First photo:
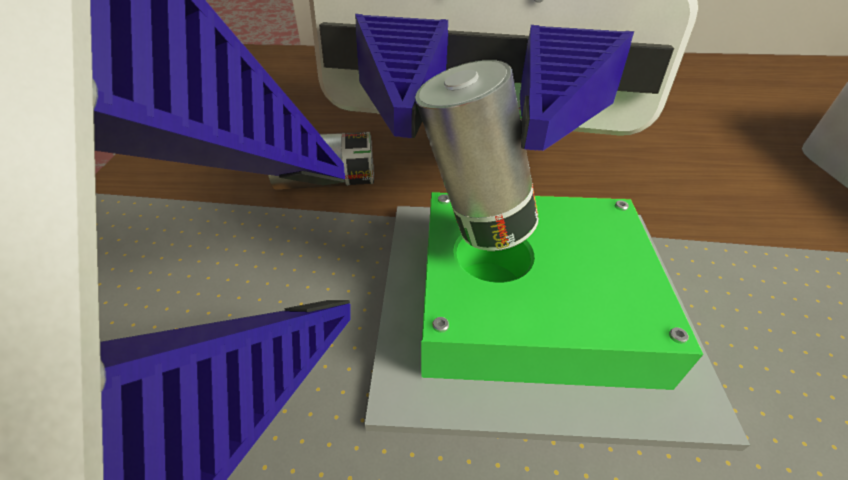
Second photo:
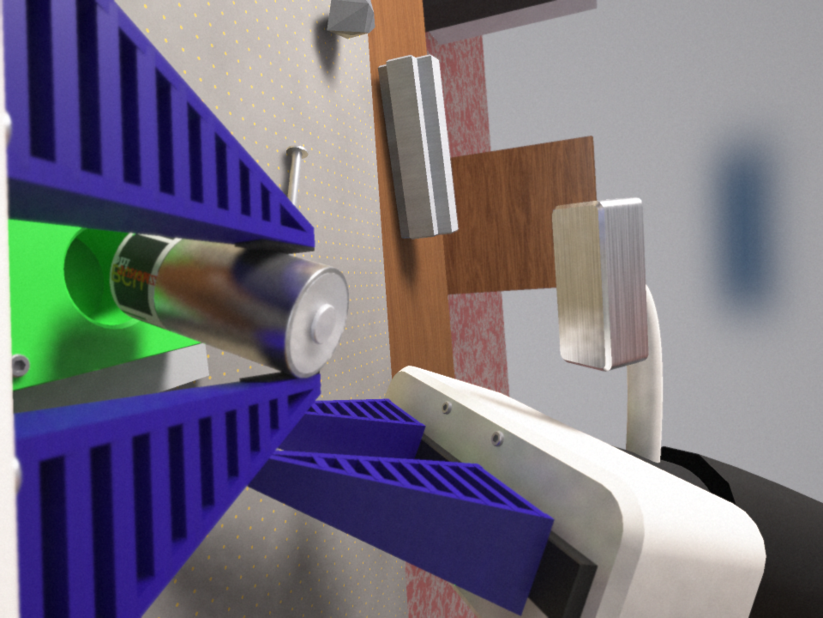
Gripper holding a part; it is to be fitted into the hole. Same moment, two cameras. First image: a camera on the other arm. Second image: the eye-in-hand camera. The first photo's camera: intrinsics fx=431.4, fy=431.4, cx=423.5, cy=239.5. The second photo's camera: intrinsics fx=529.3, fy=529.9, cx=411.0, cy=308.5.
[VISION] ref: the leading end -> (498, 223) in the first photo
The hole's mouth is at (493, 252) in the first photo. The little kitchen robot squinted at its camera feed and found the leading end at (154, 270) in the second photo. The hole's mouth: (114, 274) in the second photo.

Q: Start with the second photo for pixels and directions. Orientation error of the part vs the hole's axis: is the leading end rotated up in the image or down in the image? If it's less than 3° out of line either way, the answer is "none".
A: Up
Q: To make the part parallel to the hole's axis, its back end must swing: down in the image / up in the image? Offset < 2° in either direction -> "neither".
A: Up
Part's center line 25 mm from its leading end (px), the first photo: (482, 161)
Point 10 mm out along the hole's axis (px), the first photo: (497, 231)
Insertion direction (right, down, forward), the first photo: [0.00, 0.72, 0.69]
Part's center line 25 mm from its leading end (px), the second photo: (232, 295)
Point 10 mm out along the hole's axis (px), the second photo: (143, 271)
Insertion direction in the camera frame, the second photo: [-0.94, 0.05, 0.34]
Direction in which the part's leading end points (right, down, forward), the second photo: [-0.91, -0.26, 0.32]
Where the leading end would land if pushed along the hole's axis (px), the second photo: (114, 274)
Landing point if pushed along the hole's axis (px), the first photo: (493, 252)
